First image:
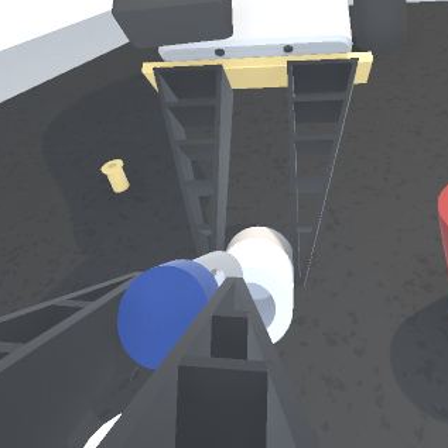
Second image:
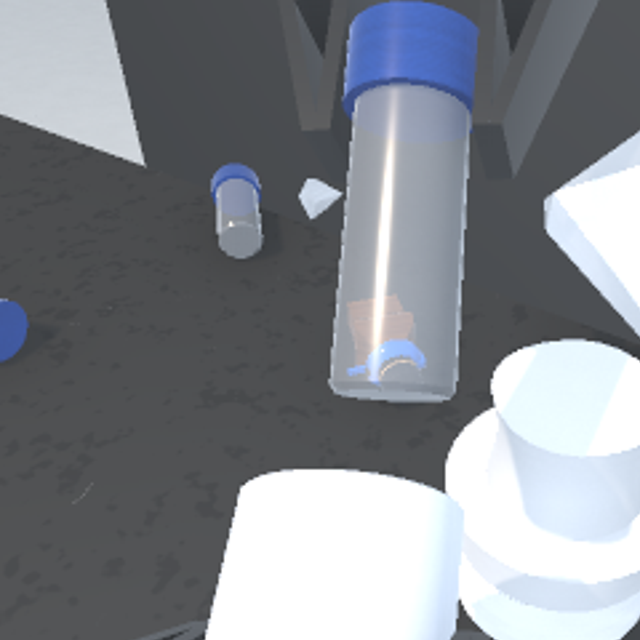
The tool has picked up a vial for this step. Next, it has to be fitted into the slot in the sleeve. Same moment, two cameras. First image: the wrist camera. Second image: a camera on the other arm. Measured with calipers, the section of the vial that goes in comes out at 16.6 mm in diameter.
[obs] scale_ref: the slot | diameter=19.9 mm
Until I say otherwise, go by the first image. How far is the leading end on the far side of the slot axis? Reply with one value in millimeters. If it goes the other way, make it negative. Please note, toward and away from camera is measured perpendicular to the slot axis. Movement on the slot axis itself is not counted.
-13.5

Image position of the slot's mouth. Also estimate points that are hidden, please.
[248, 308]

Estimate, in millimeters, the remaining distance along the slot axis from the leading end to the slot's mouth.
9.7 mm

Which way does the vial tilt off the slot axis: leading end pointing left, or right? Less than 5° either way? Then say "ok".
Right

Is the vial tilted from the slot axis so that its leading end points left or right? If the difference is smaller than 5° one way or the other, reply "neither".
Right

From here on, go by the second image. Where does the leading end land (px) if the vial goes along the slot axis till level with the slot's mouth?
[383, 466]

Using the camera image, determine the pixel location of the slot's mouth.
[354, 505]

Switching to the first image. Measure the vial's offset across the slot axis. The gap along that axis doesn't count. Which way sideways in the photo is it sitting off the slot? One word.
left

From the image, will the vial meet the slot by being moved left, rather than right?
No

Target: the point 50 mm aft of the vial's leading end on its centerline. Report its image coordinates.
[166, 313]

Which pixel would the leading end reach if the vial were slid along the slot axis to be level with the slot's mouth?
[224, 263]

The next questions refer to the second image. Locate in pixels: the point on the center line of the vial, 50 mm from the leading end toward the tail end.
[417, 56]

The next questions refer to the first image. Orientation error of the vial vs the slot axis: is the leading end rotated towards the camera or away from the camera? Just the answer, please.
Away

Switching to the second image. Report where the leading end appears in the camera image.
[392, 396]

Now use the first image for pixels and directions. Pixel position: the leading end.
[219, 276]
